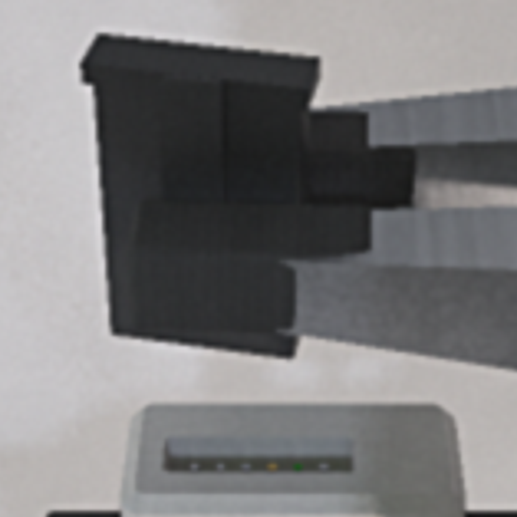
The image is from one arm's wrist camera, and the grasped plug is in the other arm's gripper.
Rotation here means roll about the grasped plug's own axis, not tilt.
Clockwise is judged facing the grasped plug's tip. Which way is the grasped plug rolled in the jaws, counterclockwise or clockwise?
Counterclockwise

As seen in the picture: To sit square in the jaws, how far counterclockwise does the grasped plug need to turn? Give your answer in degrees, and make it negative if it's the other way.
10

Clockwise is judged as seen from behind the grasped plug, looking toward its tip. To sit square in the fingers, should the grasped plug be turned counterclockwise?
Yes
